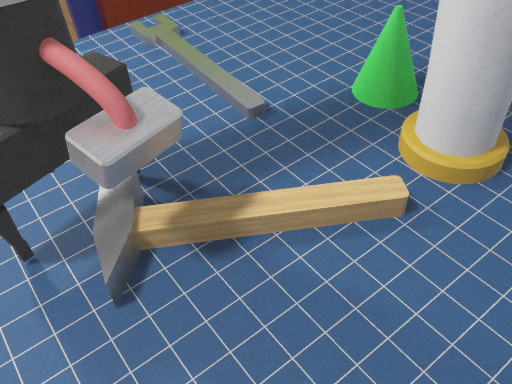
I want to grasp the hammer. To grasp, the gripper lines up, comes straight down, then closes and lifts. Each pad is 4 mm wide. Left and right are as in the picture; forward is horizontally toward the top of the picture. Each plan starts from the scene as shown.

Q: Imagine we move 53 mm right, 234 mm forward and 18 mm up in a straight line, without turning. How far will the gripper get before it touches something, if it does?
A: All the way

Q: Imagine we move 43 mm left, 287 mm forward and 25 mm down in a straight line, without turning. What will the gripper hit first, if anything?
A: The table

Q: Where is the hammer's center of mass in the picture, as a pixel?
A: [136, 222]

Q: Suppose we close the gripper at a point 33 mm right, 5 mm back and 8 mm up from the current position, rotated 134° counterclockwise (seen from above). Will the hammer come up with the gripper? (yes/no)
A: yes

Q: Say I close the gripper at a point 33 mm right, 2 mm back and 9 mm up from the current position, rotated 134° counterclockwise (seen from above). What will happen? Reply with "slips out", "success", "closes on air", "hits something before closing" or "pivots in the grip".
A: success

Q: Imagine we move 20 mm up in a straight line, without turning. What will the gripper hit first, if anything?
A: Nothing
